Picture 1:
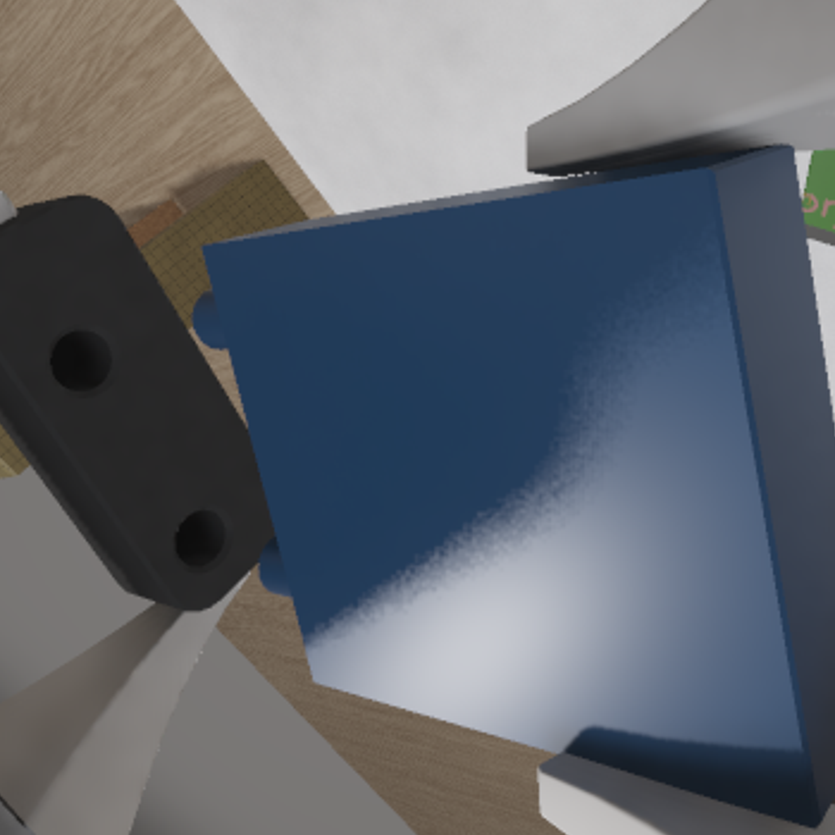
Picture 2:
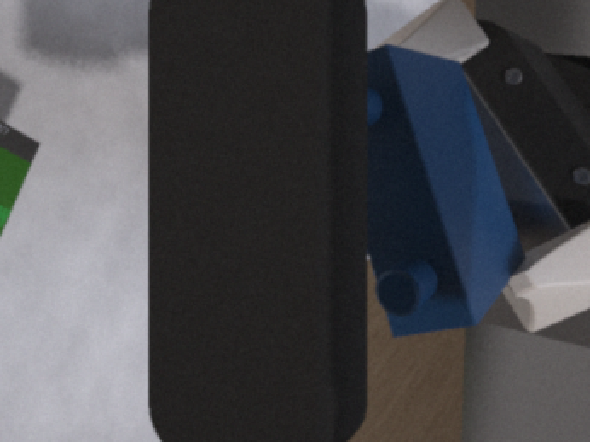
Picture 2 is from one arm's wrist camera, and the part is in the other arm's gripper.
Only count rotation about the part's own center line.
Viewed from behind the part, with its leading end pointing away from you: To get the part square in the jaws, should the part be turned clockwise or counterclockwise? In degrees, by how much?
15° clockwise

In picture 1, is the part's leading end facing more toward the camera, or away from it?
Away

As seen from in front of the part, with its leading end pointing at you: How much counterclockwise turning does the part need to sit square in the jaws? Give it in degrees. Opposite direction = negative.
15
